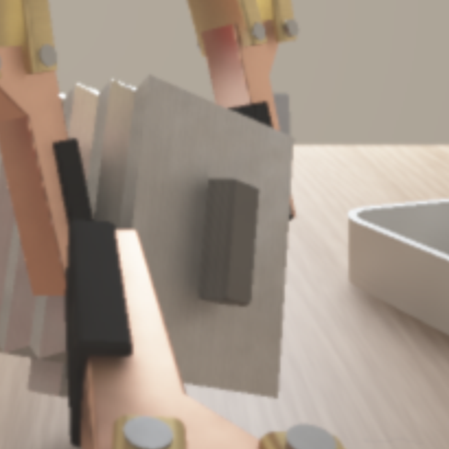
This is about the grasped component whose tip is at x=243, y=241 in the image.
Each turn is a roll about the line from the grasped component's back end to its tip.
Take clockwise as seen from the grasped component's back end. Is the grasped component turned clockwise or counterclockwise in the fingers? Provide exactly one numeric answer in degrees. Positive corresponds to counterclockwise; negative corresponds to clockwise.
21.9

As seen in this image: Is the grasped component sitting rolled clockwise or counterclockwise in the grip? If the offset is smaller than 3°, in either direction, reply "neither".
Clockwise
